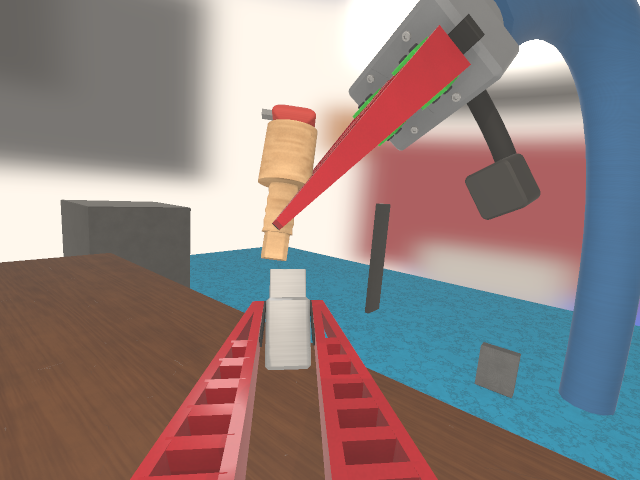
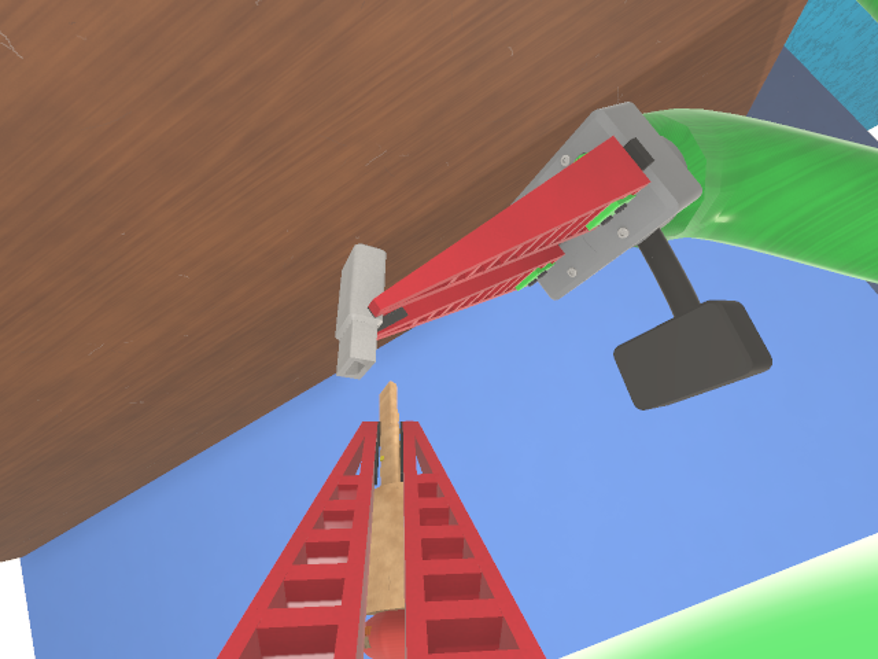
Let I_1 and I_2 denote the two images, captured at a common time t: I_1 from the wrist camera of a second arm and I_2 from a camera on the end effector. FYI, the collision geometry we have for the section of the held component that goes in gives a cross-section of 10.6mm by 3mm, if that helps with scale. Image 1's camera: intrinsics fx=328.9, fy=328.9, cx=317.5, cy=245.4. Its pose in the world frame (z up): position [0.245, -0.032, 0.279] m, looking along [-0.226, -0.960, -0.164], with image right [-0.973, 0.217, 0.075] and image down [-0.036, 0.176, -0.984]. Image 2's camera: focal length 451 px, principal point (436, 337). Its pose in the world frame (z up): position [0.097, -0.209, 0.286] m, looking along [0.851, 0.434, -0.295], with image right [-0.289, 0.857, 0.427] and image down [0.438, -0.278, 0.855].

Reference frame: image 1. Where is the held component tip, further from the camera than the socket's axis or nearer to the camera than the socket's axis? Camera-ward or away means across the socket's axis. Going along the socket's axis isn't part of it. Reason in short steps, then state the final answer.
Image 1: tip at (273, 258), socket at (288, 270)
Image 2: tip at (388, 388), socket at (355, 368)
Let g be the gap along the axis, d the offset away from image 1's camera, and s the offset to the right in image 1
s ≈ -6.2 mm
In image 1 it looks 4.8 mm out along the axis: 0.98 g - 0.2 d = 4.8
In image 2 it looks 11.1 mm across the axis (right is positive): -0.97 d + 0.22 s = 11.1
Solving: g = 2.3 mm, d = -12.8 mm
Answer: Nearer

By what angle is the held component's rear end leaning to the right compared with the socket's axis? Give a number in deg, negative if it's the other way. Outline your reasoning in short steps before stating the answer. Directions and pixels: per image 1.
Tip at (273, 258)
50 mm back along its center line: (289, 150)
If it were straight, that would be at (274, 150)
The difference has a component of 14.9 px to the right
At about 2.25 px/mm, that's 14.9 / 2.25 = 6.6 mm
Its rear end leans asin(6.6 / 50) = 8° that way, so its tip points to the left
Answer: 8
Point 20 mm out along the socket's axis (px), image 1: (287, 228)
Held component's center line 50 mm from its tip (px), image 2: (391, 559)
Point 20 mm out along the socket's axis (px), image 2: (350, 434)
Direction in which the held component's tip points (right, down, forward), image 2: [-0.08, -0.83, 0.55]
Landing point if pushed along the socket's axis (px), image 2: (388, 381)
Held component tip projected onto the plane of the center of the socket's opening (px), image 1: (273, 264)
